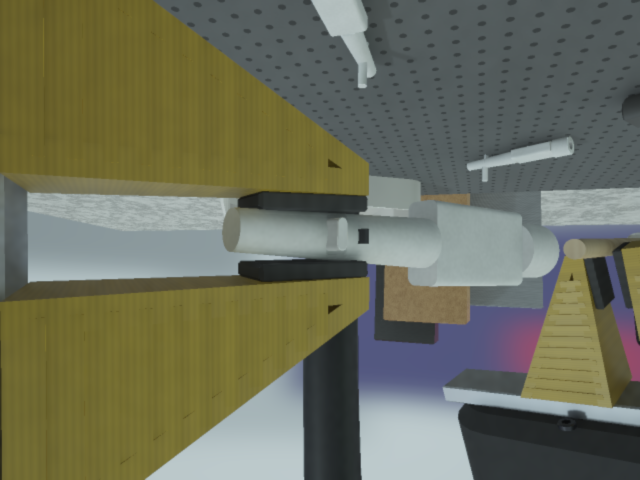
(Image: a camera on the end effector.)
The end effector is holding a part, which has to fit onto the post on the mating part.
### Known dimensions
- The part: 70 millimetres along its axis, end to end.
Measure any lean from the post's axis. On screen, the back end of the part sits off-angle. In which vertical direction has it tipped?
Up

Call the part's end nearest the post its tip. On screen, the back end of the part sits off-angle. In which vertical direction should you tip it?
Down

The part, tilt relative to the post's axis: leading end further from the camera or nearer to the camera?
nearer

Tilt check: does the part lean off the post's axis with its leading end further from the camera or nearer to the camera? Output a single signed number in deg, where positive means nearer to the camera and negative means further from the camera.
7.0

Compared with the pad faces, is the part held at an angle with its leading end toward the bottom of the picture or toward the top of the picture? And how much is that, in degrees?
down, 3.4°

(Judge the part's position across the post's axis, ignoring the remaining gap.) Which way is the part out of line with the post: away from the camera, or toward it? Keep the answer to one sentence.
It is out of line away from the camera.

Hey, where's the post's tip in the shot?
x=574, y=249

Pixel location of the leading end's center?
x=533, y=251

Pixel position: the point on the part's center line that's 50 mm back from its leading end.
x=353, y=238

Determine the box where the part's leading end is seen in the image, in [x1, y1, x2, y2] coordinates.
[509, 224, 559, 277]

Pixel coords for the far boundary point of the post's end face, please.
x=563, y=249

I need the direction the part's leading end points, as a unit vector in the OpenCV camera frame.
[0.82, 0.05, 0.57]

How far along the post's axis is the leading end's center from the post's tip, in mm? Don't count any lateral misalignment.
20.0 mm

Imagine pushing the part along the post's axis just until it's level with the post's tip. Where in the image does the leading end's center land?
x=567, y=249

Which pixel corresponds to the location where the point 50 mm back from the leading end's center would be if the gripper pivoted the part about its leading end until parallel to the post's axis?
x=383, y=259

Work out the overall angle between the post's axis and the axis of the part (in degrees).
8.0°
